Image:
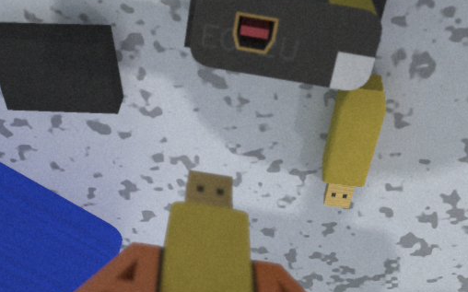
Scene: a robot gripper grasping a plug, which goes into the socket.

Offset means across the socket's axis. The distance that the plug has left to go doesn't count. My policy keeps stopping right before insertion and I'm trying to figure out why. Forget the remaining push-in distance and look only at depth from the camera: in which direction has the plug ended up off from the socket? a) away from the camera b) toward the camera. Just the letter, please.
a
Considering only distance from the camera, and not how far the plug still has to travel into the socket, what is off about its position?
It is too far from the camera
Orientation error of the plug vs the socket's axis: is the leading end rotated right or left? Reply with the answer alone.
left
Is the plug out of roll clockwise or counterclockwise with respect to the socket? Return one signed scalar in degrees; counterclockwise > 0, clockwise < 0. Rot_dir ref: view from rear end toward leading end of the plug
-2
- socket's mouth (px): (254, 33)
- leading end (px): (207, 188)
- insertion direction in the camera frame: [0.08, -0.44, 0.90]
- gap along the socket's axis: 42.4 mm
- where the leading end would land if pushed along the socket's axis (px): (224, 89)
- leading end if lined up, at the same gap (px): (246, 121)
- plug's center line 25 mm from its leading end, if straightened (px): (192, 280)
